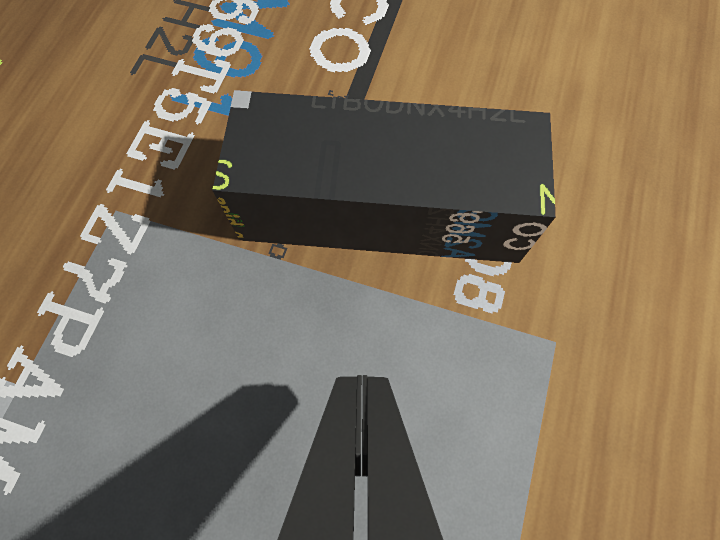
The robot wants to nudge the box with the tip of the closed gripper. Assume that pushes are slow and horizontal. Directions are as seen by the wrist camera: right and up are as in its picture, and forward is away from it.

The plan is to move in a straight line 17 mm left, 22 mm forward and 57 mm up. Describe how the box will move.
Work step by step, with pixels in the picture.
The push goes from (362, 384) to (302, 172).
In the picture, it goes mostly up.
The center of mass is at (384, 181). Projected to the push's height, it's at (385, 161).
The push's line passes left of the center of mass.
Pushing up, left of the center of mass, turns it clockwise.
Answer: It slides, and turns clockwise by about 15° (seen from above).
